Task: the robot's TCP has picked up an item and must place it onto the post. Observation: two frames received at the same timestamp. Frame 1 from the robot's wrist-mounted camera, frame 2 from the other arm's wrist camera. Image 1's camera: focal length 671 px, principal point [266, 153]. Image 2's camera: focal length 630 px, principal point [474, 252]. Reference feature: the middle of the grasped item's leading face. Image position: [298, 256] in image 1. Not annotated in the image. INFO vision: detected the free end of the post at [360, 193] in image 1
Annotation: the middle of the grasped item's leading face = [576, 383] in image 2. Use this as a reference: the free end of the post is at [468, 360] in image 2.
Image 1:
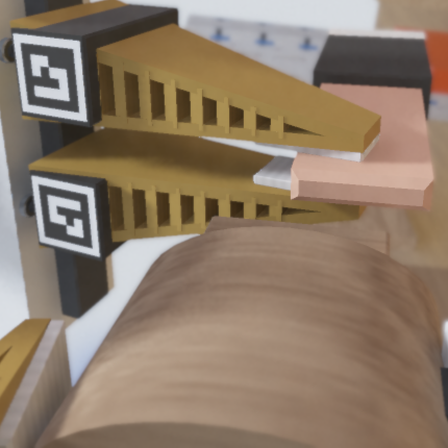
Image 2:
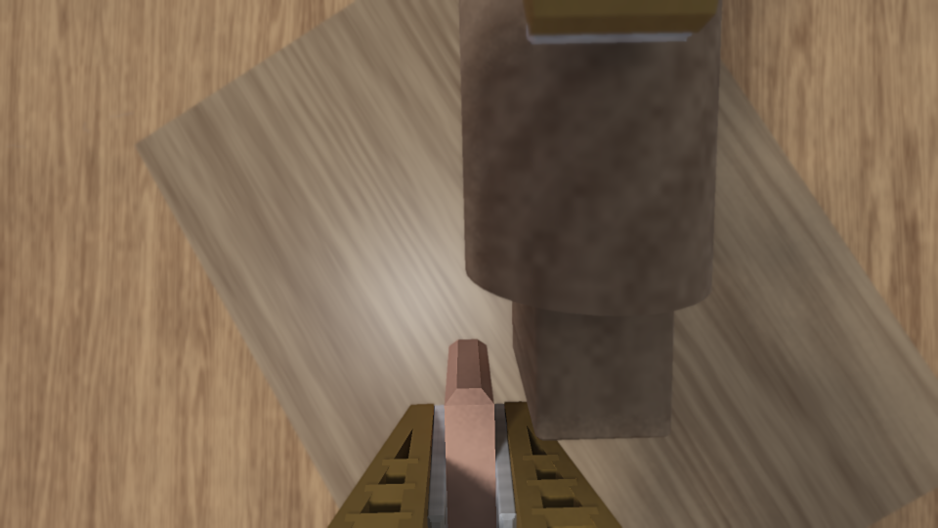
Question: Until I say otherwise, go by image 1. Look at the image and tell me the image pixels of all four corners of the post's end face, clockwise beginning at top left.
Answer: [298, 180], [424, 190], [422, 206], [298, 196]

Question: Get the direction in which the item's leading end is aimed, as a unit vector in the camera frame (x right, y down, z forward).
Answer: [0.17, -0.36, 0.92]

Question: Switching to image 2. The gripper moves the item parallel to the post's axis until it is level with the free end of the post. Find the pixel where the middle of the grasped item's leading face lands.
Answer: [576, 384]

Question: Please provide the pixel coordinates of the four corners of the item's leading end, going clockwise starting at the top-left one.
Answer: [511, 346], [603, 344], [673, 438], [536, 442]

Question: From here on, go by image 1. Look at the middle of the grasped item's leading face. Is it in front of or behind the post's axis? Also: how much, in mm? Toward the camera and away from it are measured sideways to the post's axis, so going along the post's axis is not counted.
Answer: behind, 14.3 mm

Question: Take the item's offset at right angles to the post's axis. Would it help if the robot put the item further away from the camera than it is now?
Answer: No

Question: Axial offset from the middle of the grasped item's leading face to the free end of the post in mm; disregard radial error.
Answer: 0.1 mm

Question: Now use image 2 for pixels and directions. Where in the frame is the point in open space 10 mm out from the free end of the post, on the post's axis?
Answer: [466, 289]

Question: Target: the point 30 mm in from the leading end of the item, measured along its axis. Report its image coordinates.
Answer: [577, 133]

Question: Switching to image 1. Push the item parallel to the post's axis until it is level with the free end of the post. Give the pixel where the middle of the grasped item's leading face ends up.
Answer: [298, 256]

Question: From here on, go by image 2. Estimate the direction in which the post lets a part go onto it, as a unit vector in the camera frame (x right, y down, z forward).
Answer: [0.02, 0.99, 0.15]

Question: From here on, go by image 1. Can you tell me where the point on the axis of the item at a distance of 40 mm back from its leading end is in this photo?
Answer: [256, 421]

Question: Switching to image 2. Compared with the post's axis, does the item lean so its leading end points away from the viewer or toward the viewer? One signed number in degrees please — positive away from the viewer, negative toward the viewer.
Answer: 0

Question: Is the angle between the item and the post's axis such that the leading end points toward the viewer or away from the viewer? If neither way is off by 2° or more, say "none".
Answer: none

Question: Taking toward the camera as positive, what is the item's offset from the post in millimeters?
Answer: 8.9 mm

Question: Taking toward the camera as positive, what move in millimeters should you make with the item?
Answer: -8.9 mm
